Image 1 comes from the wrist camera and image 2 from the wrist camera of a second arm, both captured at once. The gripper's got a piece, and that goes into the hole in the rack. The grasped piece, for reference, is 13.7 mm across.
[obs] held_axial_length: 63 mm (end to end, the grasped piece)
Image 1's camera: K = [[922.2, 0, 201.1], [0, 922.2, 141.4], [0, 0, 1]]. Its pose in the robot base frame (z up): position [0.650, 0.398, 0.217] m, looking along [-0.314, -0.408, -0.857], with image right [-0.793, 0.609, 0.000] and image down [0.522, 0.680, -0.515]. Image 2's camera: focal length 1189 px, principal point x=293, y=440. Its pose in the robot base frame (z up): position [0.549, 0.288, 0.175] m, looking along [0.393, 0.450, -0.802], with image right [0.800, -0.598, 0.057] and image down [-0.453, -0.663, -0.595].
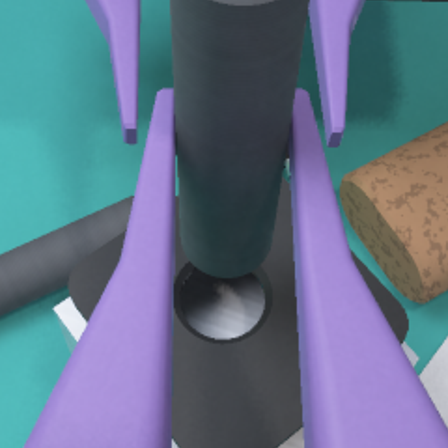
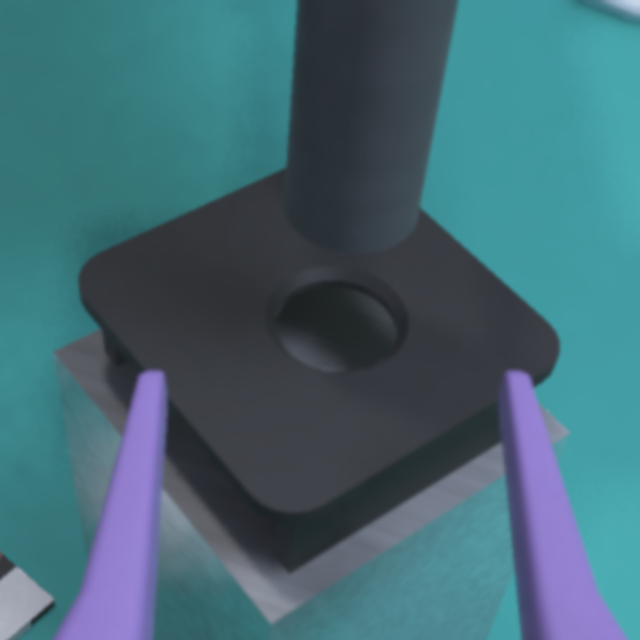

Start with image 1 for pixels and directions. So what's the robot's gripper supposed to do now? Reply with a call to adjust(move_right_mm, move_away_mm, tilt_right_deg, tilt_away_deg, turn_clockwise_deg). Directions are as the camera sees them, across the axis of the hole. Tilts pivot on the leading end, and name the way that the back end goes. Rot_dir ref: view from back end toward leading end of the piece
adjust(-0.1, -2.0, 0, 0, 0)
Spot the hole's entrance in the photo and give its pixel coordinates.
x=222, y=295
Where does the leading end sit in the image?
x=226, y=237
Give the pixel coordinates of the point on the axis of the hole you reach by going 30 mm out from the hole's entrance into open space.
x=226, y=213
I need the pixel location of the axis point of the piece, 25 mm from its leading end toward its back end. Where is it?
x=230, y=152
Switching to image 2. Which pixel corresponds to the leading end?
x=350, y=211
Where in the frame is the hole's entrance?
x=337, y=317
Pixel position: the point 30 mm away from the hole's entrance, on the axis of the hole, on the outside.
x=364, y=102
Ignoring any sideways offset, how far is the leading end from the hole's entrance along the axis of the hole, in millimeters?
18.1 mm
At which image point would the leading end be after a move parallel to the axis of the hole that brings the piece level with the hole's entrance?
x=335, y=331
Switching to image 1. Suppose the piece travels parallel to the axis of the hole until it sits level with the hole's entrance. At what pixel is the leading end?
x=223, y=283
